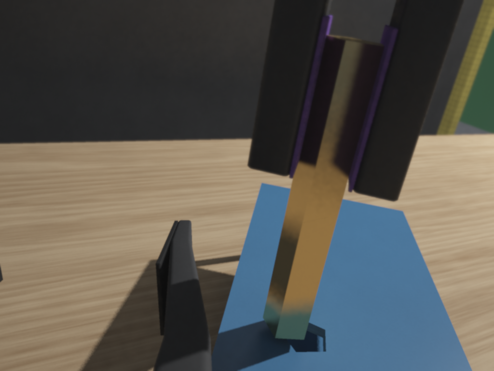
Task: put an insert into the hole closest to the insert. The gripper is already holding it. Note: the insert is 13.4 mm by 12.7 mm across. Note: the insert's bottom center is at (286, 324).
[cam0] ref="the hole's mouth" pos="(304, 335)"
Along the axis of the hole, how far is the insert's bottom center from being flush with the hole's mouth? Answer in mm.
3.0 mm
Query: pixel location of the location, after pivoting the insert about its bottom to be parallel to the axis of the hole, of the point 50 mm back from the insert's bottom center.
(325, 165)
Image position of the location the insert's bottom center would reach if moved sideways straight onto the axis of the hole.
(307, 327)
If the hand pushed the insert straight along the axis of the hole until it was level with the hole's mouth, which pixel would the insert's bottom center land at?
(284, 332)
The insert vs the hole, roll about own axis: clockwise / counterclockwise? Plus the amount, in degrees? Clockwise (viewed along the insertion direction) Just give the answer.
clockwise, 5°
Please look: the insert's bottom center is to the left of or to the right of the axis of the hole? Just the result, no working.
left
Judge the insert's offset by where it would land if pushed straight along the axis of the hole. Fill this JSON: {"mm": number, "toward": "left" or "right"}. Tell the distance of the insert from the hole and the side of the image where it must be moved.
{"mm": 6.0, "toward": "right"}
